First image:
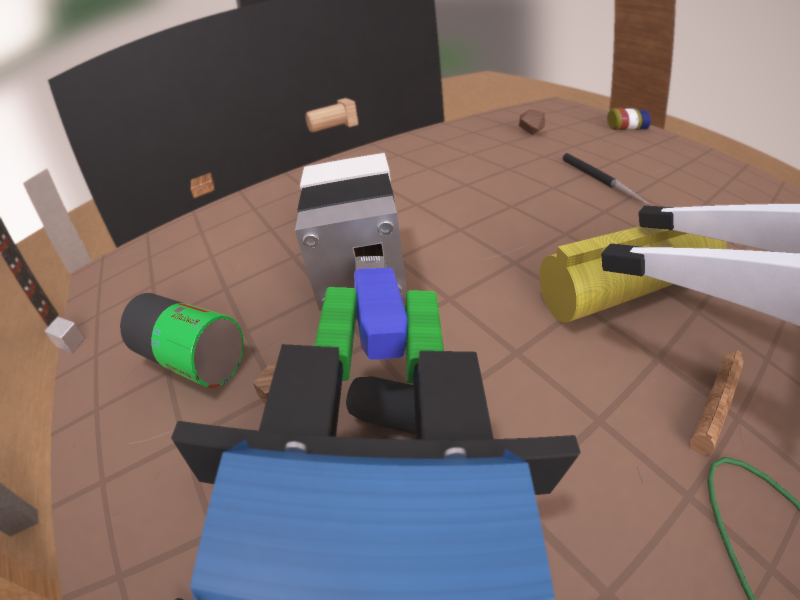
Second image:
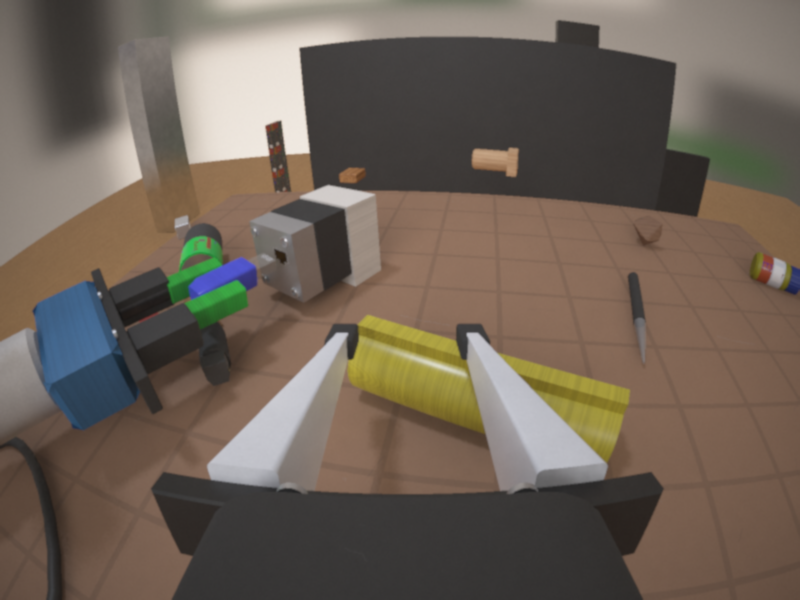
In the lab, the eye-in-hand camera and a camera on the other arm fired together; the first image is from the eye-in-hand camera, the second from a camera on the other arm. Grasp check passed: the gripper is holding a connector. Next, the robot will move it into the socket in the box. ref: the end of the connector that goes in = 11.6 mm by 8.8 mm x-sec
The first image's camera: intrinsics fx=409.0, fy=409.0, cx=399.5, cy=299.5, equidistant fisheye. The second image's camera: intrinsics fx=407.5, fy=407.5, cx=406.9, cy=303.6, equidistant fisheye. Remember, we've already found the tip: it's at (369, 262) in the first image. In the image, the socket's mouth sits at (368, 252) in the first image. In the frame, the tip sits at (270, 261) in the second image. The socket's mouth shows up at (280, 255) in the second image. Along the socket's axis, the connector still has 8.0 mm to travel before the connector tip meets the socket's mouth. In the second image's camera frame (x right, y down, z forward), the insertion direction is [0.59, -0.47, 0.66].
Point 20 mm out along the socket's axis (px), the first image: (371, 280)
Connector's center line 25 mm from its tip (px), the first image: (376, 298)
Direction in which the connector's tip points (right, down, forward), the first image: [-0.16, -0.58, 0.80]
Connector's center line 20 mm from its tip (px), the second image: (242, 274)
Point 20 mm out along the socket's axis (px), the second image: (253, 270)
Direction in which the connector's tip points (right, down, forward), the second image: [0.56, -0.42, 0.71]
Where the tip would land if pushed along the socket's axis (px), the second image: (280, 255)
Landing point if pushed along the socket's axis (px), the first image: (368, 252)
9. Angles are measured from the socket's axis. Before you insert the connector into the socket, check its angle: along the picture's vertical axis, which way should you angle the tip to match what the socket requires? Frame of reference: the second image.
Up
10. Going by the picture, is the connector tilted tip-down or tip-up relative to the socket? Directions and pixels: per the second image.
tip-down
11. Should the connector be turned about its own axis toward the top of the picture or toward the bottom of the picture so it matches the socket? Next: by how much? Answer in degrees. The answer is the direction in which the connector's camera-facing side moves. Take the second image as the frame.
Up, 9.9°
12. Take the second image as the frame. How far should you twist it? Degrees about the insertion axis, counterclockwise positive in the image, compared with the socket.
+9.9
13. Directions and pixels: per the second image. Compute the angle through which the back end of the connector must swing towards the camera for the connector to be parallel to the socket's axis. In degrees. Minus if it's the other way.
-4.2
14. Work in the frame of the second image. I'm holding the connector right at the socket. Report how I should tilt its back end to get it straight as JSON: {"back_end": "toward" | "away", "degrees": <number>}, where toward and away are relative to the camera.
{"back_end": "away", "degrees": 4.2}
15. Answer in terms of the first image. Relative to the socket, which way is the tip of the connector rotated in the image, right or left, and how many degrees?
Left, 2.5 degrees
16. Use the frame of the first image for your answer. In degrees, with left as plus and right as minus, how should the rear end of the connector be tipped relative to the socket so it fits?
+2.5°
